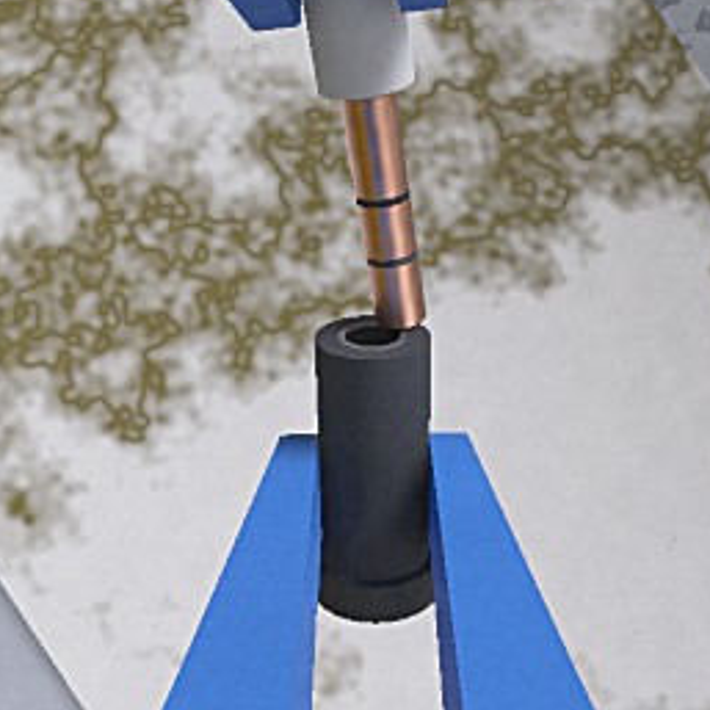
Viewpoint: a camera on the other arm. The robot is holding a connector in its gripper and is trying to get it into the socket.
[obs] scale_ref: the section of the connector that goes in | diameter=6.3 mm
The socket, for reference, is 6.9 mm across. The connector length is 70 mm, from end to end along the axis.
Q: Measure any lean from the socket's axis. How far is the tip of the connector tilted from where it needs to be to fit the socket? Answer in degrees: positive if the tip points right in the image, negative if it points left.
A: +8°
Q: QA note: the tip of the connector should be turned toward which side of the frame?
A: Left
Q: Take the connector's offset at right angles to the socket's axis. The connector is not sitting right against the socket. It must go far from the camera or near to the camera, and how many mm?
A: Near to the camera, by 3 mm.
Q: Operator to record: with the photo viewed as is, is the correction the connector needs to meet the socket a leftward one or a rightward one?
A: Leftward
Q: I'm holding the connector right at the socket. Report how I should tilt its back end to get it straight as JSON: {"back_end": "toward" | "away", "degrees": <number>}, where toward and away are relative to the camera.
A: {"back_end": "away", "degrees": 4}
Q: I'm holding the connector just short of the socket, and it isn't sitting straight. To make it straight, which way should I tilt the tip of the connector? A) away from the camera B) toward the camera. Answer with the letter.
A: B
